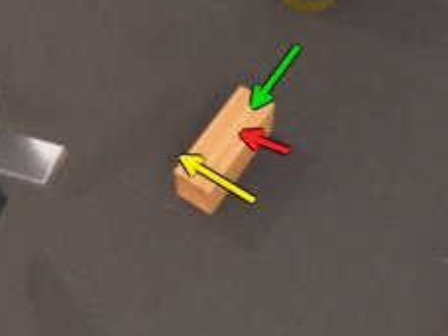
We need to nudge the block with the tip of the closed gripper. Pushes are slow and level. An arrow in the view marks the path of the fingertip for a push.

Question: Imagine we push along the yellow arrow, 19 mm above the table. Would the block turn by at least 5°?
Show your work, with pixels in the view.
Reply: The push goes from [252, 199] to [183, 158].
In the view, it goes mostly left.
The center of mass is at [226, 149].
The push's line passes below the center of mass.
Pushing left, below the center of mass, turns it clockwise.
Answer: Yes
